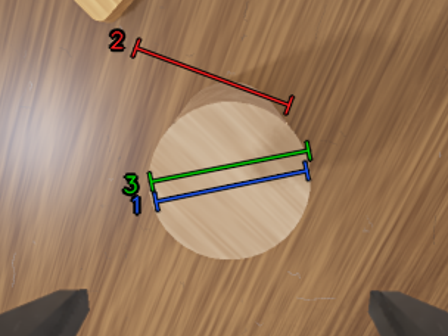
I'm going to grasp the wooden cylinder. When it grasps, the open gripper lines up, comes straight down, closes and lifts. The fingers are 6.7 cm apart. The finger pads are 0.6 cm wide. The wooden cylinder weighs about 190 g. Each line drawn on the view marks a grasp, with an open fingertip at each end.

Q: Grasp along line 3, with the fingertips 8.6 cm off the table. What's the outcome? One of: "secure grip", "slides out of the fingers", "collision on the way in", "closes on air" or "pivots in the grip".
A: secure grip
